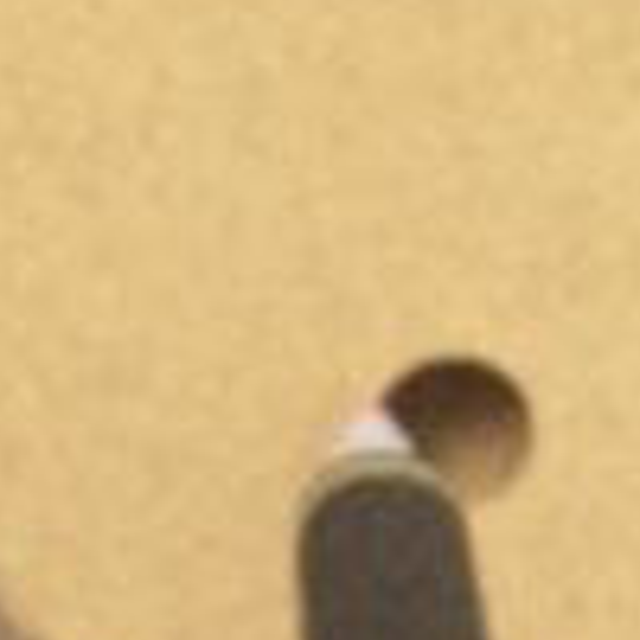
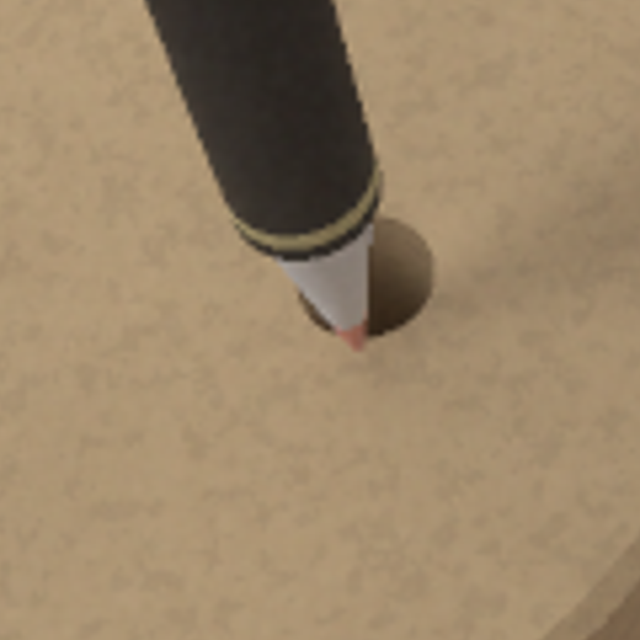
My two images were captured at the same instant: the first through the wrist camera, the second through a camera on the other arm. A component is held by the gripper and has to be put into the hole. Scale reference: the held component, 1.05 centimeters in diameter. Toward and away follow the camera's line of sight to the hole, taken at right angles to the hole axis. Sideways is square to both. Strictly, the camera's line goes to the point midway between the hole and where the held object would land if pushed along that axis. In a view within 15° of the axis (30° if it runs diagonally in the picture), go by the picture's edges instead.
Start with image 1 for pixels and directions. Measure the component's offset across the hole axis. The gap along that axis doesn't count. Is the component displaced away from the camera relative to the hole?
No
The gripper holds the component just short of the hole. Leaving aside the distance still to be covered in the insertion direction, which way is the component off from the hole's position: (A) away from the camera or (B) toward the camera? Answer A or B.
B
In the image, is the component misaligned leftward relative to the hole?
Yes
